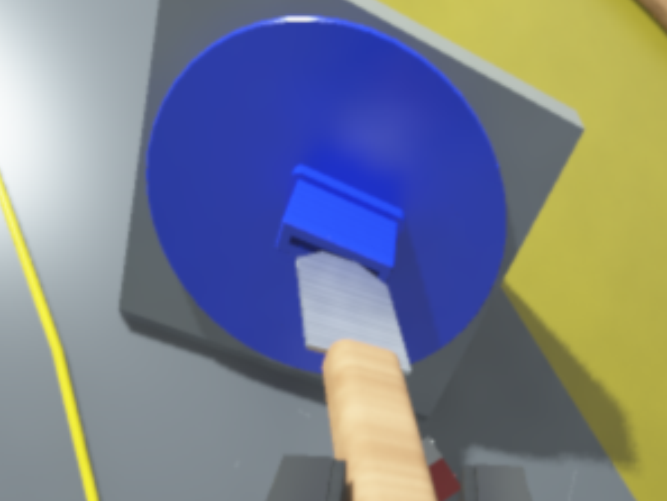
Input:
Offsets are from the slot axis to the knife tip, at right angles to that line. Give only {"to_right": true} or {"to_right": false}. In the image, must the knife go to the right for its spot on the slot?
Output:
{"to_right": false}

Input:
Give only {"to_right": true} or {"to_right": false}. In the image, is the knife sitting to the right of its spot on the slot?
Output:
{"to_right": true}

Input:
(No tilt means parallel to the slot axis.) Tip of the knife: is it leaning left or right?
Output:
Left.

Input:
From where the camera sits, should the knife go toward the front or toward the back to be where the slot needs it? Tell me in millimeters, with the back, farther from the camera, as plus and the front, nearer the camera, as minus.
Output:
+2.9 mm

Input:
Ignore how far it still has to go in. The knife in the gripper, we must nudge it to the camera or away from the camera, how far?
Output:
Away from the camera, 2.9 mm.

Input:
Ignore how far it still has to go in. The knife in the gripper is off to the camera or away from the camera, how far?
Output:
To the camera, 2.9 mm.
